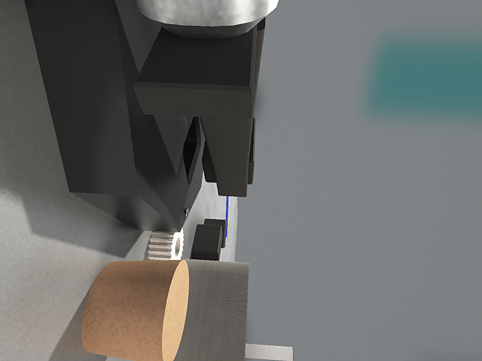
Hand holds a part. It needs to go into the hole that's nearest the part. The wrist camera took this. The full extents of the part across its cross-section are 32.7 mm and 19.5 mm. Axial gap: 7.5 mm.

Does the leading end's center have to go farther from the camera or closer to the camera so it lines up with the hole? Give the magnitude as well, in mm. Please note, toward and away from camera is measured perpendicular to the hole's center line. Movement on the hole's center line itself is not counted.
Unclear from this view: probably between 8.0 mm closer and 3.0 mm farther. A closer look or another angle would help.
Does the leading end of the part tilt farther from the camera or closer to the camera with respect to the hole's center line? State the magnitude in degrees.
1° closer
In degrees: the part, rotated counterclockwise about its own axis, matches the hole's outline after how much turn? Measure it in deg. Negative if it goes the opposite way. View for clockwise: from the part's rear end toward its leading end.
-10
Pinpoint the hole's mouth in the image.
[193, 146]
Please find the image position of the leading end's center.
[207, 148]
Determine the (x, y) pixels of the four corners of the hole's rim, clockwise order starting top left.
[197, 111], [200, 143], [189, 184], [183, 151]
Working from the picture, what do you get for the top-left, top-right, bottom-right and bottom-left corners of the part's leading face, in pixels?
[209, 115], [212, 138], [205, 181], [201, 160]
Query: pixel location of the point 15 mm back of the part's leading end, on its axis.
[235, 149]
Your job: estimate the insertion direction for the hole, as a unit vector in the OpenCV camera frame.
[-1.00, -0.05, 0.04]
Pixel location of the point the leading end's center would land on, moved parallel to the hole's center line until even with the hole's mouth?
[193, 147]
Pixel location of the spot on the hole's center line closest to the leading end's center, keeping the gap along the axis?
[207, 147]
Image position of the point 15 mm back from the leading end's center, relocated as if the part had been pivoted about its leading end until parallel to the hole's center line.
[235, 149]
